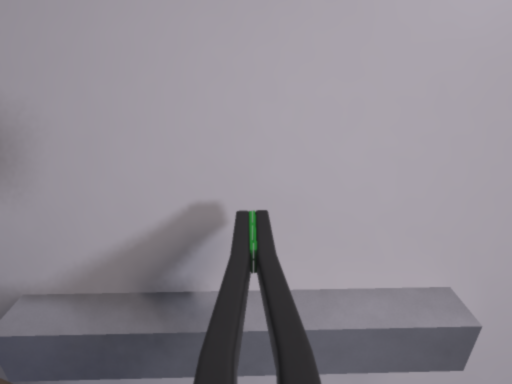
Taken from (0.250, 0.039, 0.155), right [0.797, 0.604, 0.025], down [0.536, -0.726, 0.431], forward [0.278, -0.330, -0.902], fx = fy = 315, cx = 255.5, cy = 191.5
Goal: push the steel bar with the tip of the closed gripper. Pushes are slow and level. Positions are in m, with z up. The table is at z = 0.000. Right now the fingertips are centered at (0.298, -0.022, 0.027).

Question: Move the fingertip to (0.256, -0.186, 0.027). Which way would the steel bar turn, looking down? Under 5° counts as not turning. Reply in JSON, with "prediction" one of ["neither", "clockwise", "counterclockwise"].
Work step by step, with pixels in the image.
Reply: The push goes from (252, 222) to (34, 374).
In the image, it goes mostly left.
The center of mass is at (239, 332). Projected to the push's height, it's at (239, 348).
The push's line passes above the center of mass.
Pushing left, above the center of mass, turns it counterclockwise.
Answer: {"prediction": "counterclockwise"}
